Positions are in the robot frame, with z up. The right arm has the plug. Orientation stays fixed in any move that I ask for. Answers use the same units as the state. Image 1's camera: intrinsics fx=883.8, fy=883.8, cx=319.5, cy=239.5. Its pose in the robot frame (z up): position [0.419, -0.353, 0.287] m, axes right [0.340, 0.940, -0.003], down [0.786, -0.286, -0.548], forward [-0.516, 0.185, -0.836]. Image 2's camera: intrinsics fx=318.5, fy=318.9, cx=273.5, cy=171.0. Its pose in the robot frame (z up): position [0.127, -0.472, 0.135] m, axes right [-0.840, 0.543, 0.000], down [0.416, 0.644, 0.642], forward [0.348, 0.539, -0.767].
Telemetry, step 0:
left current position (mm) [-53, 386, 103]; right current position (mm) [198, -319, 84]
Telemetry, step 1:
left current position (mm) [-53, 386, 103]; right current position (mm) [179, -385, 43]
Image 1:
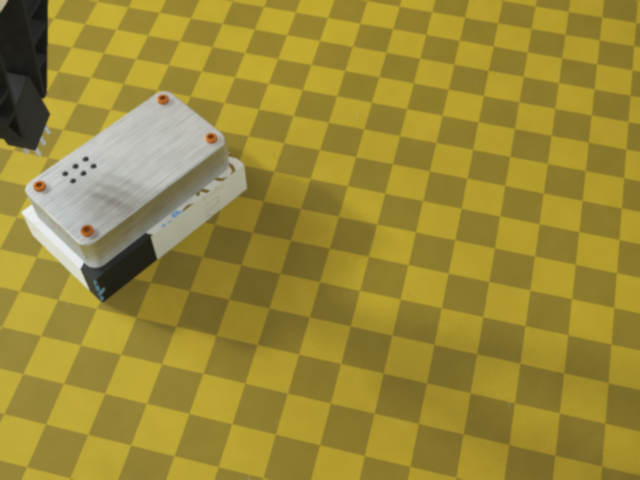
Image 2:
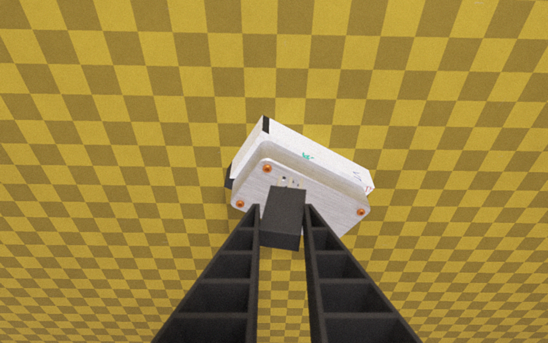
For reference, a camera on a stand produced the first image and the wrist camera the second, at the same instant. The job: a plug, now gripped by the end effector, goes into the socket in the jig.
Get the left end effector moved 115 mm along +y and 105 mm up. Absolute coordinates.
[-53, 501, 208]
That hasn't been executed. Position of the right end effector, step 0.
[198, -319, 84]
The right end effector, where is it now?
[179, -385, 43]
